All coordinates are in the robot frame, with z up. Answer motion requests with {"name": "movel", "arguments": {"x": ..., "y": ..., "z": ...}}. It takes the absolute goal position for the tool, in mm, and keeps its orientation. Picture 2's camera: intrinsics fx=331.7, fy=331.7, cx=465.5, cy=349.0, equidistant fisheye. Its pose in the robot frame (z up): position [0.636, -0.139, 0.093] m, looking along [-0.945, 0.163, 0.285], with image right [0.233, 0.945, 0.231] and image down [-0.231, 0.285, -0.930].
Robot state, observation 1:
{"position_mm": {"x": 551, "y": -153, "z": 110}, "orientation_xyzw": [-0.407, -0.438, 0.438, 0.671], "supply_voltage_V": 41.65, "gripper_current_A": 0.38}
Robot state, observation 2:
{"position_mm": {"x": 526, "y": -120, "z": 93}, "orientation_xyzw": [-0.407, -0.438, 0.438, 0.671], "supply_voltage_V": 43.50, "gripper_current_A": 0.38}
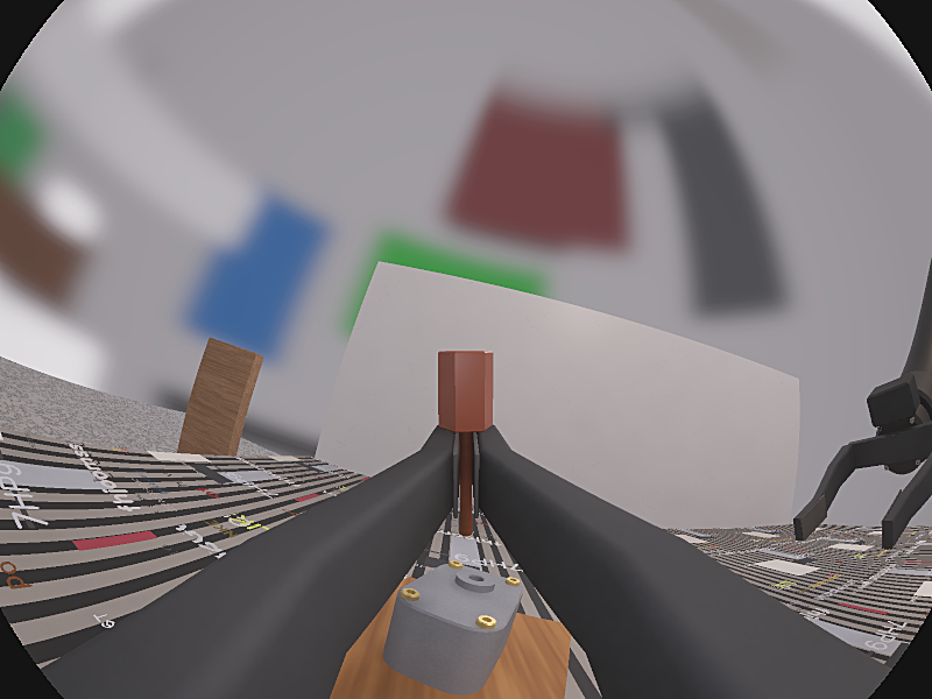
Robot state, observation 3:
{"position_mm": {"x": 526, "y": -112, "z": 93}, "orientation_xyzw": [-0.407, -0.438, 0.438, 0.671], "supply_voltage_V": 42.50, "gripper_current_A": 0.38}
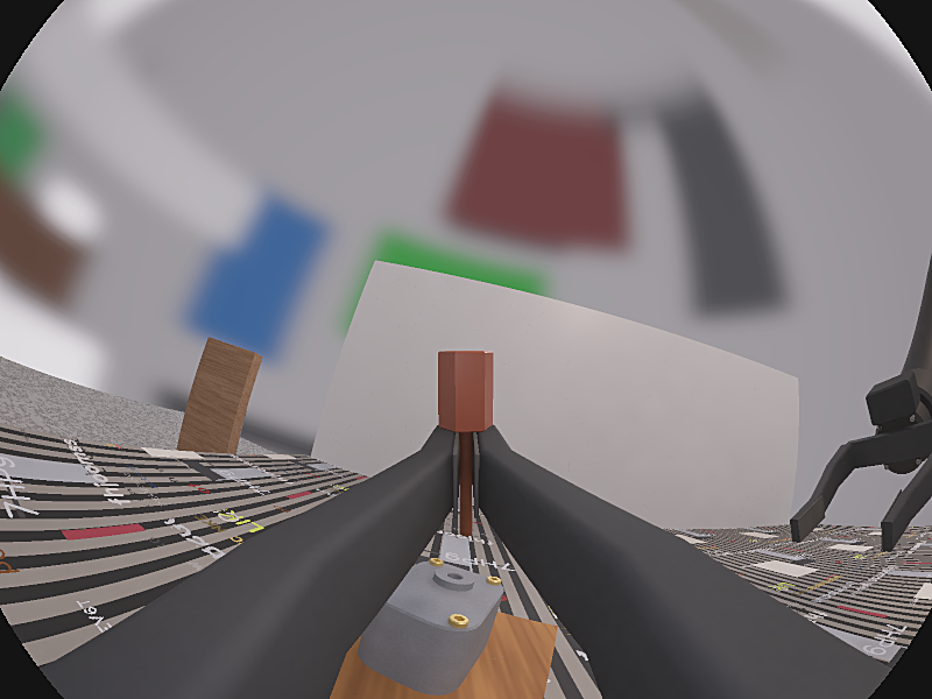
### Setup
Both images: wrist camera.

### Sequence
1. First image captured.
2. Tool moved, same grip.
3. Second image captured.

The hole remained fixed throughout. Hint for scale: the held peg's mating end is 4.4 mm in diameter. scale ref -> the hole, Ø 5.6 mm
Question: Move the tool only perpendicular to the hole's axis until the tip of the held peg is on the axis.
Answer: {"name": "movel", "arguments": {"x": 526, "y": -112, "z": 93}}
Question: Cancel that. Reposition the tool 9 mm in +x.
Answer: {"name": "movel", "arguments": {"x": 535, "y": -112, "z": 93}}
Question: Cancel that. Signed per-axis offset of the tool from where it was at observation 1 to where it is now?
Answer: {"x": -25, "y": 41, "z": -17}
